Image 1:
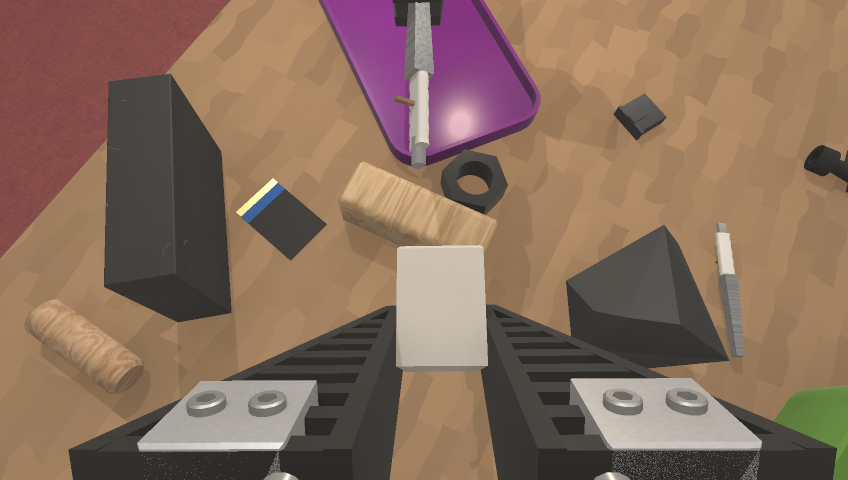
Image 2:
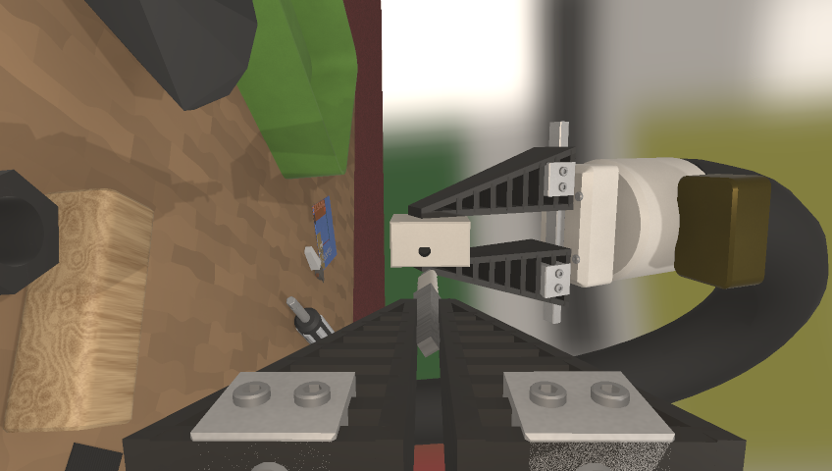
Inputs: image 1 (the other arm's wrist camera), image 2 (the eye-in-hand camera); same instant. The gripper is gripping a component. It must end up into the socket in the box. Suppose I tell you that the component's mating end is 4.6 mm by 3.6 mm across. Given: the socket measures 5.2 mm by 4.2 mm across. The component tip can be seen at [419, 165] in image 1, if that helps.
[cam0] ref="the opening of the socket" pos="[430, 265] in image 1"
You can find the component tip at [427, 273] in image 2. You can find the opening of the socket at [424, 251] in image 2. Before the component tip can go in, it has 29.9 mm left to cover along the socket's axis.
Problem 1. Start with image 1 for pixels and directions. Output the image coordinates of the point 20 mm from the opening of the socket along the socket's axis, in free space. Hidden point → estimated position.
[429, 198]
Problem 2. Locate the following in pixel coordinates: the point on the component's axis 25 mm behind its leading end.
[418, 91]
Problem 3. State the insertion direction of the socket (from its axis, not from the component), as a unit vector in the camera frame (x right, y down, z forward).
[0.01, 0.96, -0.28]
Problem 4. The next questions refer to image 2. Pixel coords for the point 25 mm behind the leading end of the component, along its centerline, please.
[427, 291]
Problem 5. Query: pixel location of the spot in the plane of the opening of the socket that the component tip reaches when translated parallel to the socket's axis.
[427, 257]
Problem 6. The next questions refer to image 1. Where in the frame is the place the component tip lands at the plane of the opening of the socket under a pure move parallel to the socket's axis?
[419, 264]
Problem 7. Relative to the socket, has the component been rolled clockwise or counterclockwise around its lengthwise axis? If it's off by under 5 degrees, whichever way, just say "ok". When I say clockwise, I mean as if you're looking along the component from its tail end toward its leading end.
Counterclockwise
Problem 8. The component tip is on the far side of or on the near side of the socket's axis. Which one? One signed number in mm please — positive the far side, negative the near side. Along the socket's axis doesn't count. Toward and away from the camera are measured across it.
-1.0
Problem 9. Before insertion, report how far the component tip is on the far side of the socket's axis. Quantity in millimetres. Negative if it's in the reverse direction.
-1.0
